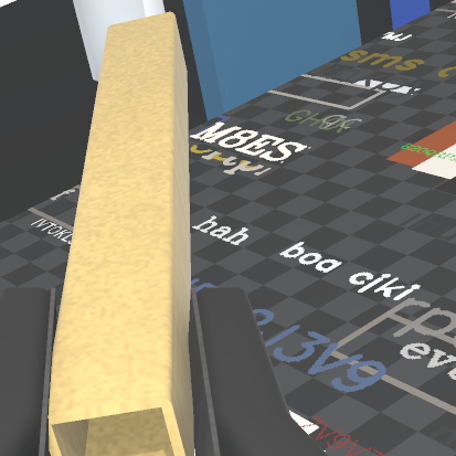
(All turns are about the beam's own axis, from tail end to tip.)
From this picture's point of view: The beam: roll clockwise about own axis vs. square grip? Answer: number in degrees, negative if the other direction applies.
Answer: -14
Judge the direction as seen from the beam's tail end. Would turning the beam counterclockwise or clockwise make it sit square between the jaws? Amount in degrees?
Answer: Clockwise, 14 deg
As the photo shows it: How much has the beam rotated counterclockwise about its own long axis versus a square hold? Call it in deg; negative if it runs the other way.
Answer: 14
